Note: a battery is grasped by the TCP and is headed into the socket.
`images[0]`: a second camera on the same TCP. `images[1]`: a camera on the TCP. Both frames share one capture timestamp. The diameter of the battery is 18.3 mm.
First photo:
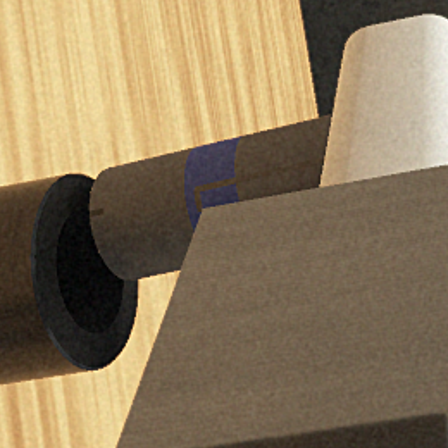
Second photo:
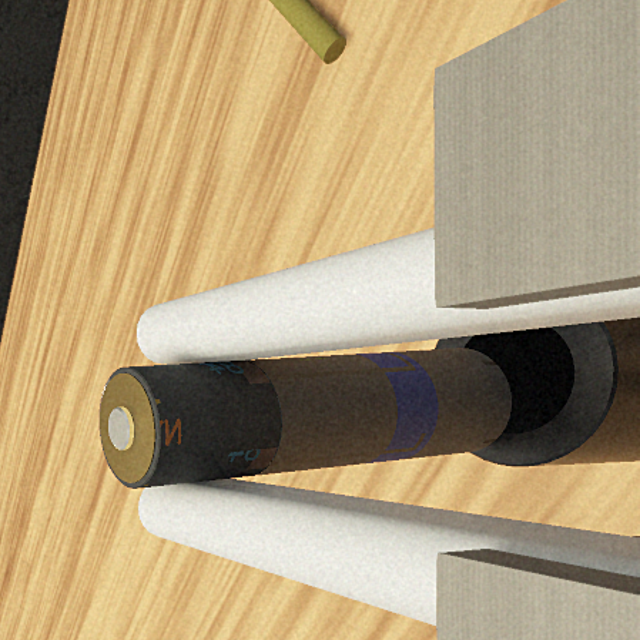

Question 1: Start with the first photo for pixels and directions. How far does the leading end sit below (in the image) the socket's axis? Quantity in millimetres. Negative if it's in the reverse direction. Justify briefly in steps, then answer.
Leading end at [120, 224], socket at [92, 269]
Gap along the axis ≈ 4.7 mm
Pushed straight in, it lands at [92, 228]
Its miss has a component of 39.8 px up in the image
Scale that way ≈ 6.35 px/mm
Offset = 39.8 / 6.35 = 6.3 mm
So: -6.3
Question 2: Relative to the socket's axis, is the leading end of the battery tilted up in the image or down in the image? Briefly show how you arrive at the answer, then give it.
Leading end at [120, 224]
30 mm back along its center line: [298, 183]
If it were straight, that would be at [301, 192]
The difference has a component of 9.0 px up in the image
At about 6.5 px/mm, that's 9.0 / 6.5 = 1.4 mm
Its rear end leans asin(1.4 / 30) = 3° that way, so its leading end points down in the image
So: Down
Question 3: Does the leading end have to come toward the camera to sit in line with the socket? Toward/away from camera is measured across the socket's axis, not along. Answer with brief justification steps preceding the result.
The first photo: leading end at [120, 224], socket at [92, 269]
The second photo: leading end at [459, 400], socket at [510, 375]
Let g be the gap along the axis, d the offset away from the first photo's camera, and s the offset downward in the first photo
s ≈ -6.3 mm
In the first photo it looks 5.0 mm out along the axis: 0.87 g + 0.49 d + 0.01 s = 5.0
In the second photo it looks 4.3 mm across the axis (down is positive): -0.54 d - 0.84 s = 4.3
Solving: g = 4.8 mm, d = 1.8 mm
So: Yes
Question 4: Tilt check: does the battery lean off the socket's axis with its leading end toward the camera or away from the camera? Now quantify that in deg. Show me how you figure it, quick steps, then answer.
Leading end at [120, 224]
30 mm back along its center line: [298, 183]
If it were straight, that would be at [301, 192]
The difference has a component of 1.5 px toward the camera
At about 1.78 px/mm, that's 1.5 / 1.78 = 0.8 mm
Its rear end leans asin(0.8 / 30) = 2° that way, so its leading end points away from the camera
So: Away, 2°
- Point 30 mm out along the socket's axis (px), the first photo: [275, 238]
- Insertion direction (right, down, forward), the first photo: [-0.98, 0.18, 0.12]
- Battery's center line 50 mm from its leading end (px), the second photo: [211, 420]
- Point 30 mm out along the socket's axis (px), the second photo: [367, 375]
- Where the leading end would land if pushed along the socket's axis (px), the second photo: [480, 400]
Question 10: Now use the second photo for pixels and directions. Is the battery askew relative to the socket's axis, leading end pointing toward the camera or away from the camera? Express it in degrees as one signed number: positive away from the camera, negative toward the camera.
0
